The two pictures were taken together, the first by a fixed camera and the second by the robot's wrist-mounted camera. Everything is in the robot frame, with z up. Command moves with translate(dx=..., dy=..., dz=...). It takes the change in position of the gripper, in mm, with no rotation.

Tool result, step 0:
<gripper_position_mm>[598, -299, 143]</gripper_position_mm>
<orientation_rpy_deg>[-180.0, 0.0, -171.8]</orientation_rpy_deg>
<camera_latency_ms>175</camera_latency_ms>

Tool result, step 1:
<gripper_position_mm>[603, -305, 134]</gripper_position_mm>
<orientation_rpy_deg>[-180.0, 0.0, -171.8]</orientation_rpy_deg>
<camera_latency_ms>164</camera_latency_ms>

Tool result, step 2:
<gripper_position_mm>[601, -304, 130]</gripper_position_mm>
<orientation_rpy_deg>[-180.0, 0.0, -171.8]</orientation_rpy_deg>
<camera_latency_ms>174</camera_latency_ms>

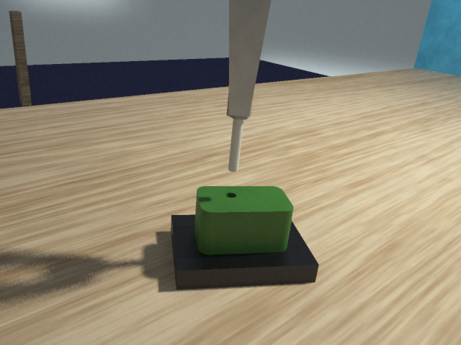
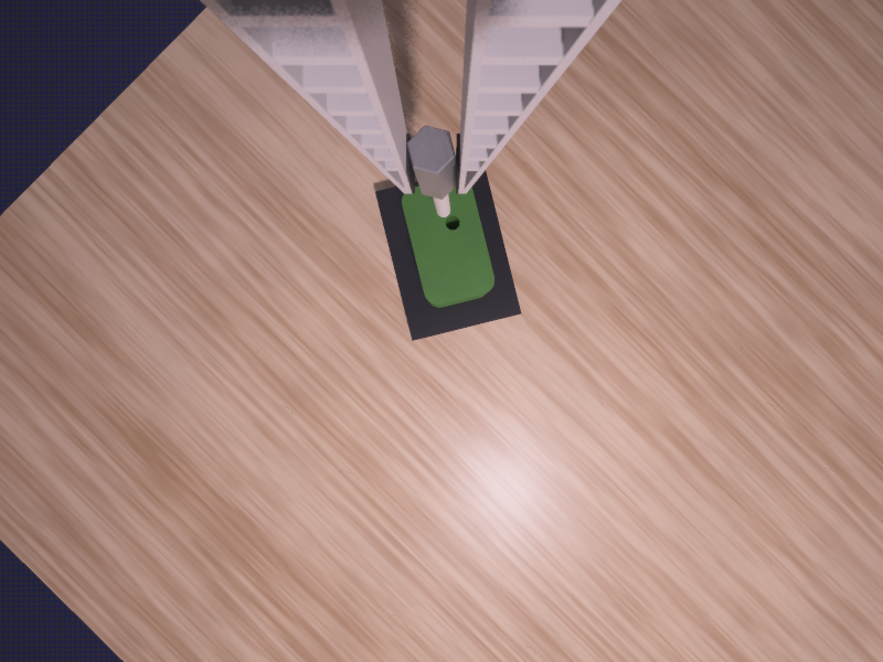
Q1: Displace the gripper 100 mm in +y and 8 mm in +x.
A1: translate(dx=8, dy=100, dz=0)
